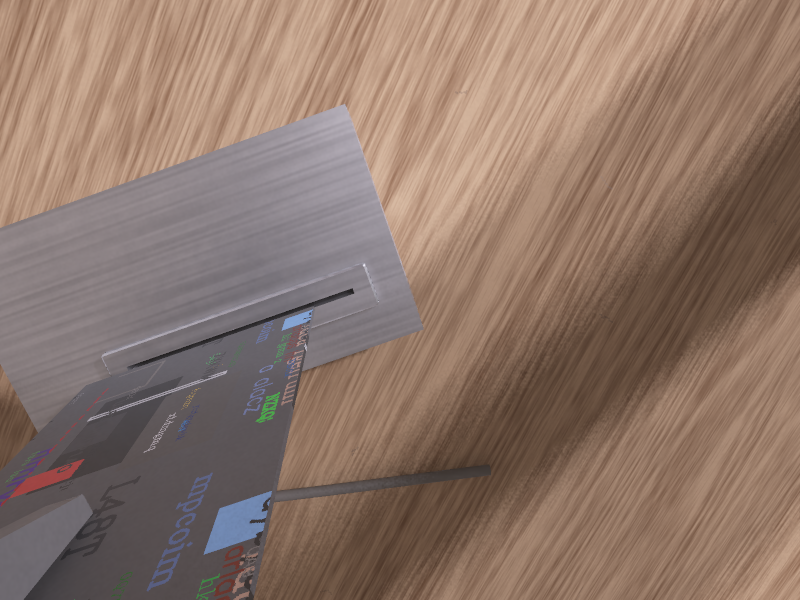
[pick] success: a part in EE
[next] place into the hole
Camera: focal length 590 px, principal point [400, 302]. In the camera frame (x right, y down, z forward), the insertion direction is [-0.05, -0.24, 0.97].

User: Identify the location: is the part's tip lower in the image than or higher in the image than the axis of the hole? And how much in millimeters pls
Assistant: lower, 3.1 mm

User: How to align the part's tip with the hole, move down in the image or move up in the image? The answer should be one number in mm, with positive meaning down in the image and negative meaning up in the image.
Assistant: -3.1

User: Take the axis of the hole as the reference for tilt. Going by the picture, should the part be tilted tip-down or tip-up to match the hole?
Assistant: tip-down

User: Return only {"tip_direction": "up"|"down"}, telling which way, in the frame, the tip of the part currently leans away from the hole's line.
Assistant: {"tip_direction": "up"}

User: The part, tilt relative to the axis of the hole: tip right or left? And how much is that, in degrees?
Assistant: left, 1.2 degrees

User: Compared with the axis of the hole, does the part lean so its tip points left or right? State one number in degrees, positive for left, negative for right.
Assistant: 1.2
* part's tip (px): [200, 347]
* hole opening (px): [239, 330]
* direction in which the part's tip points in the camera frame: [-0.07, -0.30, 0.95]
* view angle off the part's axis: 25.9 degrees
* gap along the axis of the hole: 2.3 mm
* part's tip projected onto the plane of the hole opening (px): [203, 344]
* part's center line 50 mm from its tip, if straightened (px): [100, 458]
